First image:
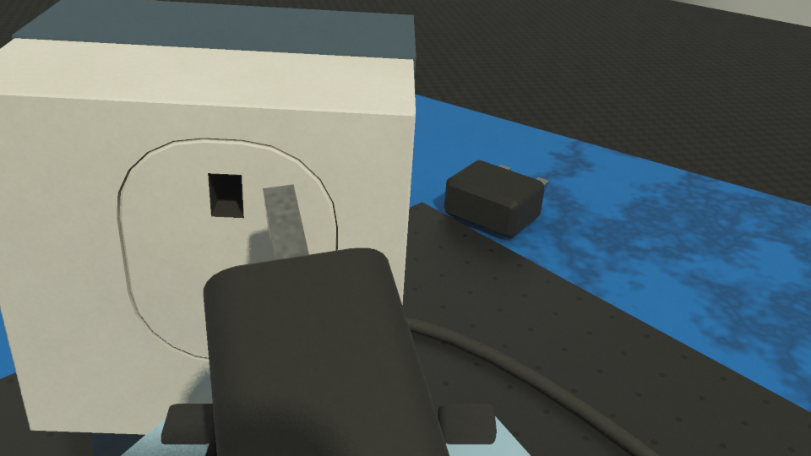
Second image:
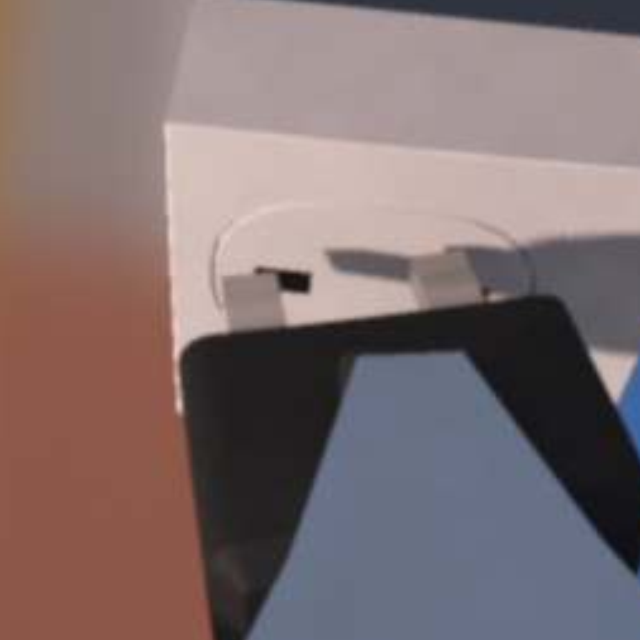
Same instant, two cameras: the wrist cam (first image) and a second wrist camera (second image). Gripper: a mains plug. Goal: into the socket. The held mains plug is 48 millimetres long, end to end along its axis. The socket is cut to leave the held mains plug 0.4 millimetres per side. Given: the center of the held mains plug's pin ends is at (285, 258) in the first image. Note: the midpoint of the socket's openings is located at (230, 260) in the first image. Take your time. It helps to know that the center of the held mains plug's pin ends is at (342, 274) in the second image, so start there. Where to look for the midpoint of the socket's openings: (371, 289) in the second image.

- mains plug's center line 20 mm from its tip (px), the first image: (307, 372)
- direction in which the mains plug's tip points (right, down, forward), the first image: [-0.24, -0.69, 0.69]
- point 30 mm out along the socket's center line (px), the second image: (357, 506)
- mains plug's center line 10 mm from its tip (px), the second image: (359, 331)
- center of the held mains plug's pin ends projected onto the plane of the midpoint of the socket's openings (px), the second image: (345, 242)
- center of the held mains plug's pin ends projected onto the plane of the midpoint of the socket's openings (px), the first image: (289, 241)
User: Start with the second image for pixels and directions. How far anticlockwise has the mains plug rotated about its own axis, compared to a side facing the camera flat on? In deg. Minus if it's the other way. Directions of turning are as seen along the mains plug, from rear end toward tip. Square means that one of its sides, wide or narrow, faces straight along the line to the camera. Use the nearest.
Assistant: -12.7
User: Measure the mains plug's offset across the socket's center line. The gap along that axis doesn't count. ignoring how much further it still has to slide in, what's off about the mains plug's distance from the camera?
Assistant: it's too close
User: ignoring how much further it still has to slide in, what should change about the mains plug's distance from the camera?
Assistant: make it farther
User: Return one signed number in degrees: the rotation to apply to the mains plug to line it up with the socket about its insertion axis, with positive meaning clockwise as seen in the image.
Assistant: 3.3
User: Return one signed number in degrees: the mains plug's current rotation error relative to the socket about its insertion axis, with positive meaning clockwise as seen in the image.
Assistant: -3.3
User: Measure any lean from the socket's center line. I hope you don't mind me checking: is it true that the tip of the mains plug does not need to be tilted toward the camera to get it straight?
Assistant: No
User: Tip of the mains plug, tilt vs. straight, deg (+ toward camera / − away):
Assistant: -14.1°
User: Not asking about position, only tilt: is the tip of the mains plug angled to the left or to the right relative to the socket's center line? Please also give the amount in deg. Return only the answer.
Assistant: left, 13.7 deg
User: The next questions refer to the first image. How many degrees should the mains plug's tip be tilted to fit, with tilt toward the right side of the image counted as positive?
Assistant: 17.3°
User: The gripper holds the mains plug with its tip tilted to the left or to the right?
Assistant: The tip is tilted to the left.
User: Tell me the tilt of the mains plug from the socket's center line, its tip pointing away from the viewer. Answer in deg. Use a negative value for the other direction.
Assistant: -9.4
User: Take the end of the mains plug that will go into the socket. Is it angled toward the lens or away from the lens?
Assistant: Toward the lens
